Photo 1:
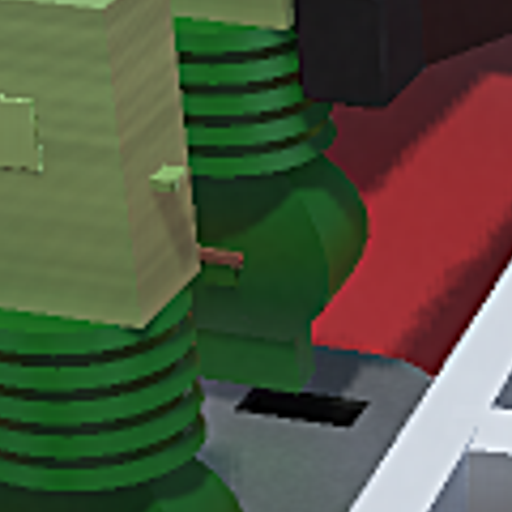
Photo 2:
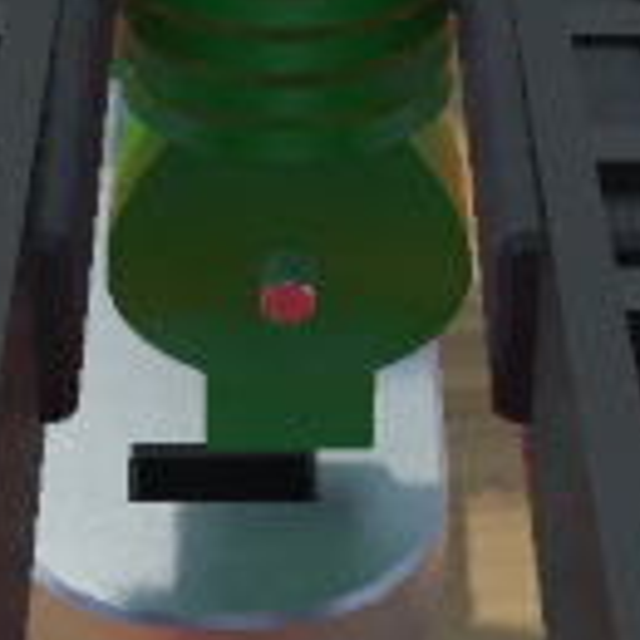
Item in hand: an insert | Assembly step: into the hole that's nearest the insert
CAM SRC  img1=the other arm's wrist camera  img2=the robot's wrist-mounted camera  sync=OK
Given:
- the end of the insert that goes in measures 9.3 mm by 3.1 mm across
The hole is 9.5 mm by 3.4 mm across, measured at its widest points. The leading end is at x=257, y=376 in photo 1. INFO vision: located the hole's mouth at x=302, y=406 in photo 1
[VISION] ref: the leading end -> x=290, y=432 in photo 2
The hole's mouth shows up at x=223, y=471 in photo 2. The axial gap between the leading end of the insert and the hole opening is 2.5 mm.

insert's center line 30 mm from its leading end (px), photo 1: x=219, y=53
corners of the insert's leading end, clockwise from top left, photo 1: x=217, y=359, x=312, y=375, x=298, y=393, x=201, y=378
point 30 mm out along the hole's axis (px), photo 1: x=273, y=79
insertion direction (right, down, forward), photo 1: [-0.01, 0.87, 0.50]
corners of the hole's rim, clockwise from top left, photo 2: x=138, y=450, x=308, y=449, x=309, y=493, x=136, y=495
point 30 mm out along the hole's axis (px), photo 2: x=217, y=25
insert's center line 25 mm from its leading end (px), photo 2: x=286, y=48
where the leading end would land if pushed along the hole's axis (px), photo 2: x=290, y=466
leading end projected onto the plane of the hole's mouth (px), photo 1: x=259, y=402
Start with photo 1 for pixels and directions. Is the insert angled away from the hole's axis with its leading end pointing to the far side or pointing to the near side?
far side
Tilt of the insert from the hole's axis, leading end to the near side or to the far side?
far side
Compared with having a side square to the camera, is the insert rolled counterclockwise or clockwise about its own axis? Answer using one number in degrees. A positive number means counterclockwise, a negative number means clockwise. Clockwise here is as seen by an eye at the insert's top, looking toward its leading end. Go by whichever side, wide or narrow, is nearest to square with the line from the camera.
-28
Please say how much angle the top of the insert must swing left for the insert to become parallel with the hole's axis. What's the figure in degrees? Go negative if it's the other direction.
-1
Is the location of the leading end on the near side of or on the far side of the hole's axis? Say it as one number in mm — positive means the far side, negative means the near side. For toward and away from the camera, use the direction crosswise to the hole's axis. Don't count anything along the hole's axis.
1.3
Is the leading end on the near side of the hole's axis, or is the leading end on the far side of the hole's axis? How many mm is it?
far side, 1.3 mm
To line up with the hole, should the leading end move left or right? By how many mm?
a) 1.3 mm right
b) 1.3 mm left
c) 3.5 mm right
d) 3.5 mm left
c
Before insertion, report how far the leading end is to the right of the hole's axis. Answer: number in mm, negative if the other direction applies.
-3.5
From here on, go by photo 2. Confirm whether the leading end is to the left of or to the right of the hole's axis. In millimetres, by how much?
right, 3.7 mm
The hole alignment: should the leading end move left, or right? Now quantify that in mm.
left, 3.7 mm
